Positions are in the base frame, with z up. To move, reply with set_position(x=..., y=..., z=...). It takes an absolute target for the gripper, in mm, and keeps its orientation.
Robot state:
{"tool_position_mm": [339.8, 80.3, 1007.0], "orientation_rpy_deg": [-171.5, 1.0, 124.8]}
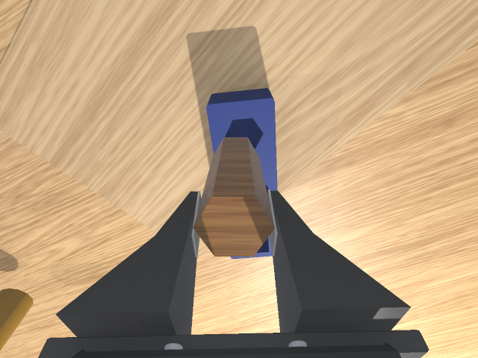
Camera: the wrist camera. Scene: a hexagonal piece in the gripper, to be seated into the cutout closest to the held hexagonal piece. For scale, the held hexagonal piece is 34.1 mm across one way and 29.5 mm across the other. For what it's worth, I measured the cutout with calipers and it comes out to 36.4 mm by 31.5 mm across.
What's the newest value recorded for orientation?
[-171.5, 1.0, 124.8]
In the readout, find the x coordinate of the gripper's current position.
339.8
